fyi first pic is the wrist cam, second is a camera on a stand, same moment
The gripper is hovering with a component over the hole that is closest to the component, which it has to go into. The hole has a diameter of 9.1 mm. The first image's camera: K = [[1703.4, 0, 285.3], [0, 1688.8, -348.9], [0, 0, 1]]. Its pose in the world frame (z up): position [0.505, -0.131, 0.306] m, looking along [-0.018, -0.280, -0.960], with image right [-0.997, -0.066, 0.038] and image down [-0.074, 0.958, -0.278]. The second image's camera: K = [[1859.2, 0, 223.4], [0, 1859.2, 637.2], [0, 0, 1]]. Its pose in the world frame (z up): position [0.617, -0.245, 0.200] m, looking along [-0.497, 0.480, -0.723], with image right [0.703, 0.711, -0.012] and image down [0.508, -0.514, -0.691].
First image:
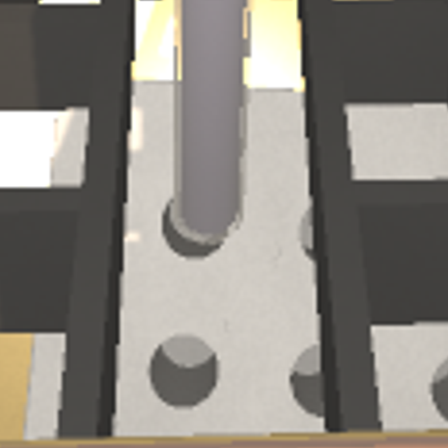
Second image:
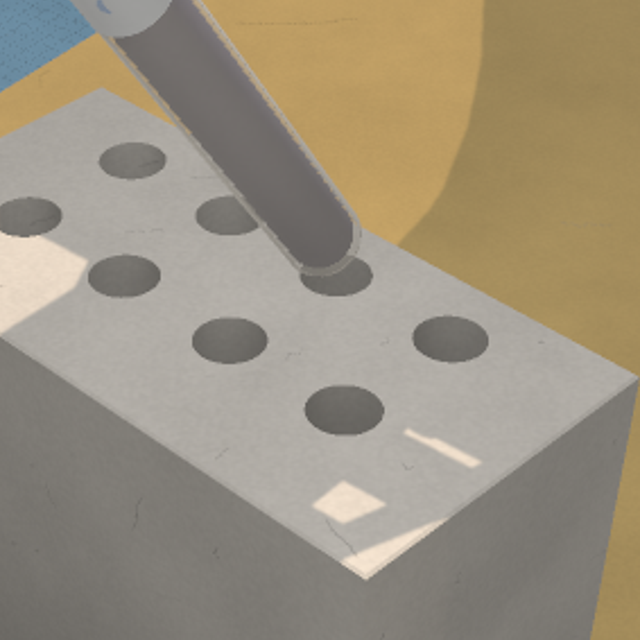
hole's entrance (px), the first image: (195, 223)
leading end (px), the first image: (208, 215)
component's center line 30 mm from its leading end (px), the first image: (211, 63)
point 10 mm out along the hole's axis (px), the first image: (194, 226)
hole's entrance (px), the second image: (344, 410)
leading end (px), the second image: (326, 243)
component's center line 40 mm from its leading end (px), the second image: (165, 36)
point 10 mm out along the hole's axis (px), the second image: (347, 339)
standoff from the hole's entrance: 22.7 mm
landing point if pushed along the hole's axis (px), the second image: (321, 411)
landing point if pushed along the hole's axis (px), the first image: (209, 208)
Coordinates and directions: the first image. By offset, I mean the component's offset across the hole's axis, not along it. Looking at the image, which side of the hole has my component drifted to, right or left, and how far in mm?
Right, 1.9 mm
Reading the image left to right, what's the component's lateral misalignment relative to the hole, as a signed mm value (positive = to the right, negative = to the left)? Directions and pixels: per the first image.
+1.9 mm
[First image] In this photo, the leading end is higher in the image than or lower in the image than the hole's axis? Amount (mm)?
higher, 1.9 mm
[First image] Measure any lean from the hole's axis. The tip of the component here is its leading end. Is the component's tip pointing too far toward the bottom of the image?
Yes
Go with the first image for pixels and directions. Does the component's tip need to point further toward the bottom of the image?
No
